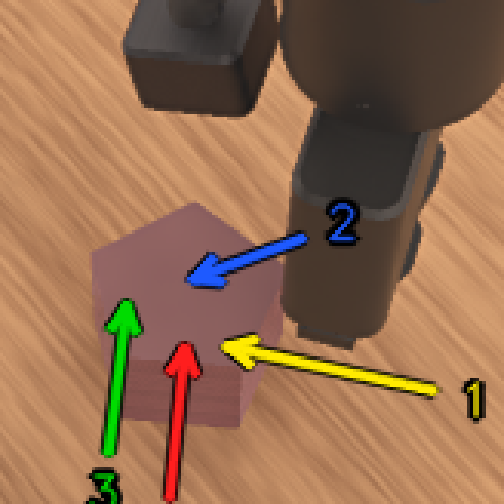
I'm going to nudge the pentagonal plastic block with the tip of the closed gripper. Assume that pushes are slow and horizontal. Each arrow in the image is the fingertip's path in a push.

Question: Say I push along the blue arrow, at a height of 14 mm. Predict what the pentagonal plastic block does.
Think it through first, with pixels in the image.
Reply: The push goes from (302, 238) to (194, 278).
In the image, it goes mostly left.
The center of mass is at (185, 320). Projected to the push's height, it's at (185, 327).
The push's line passes above the center of mass.
Pushing left, above the center of mass, turns it counterclockwise.
Answer: It slides, and turns counterclockwise by about 25° (seen from above).
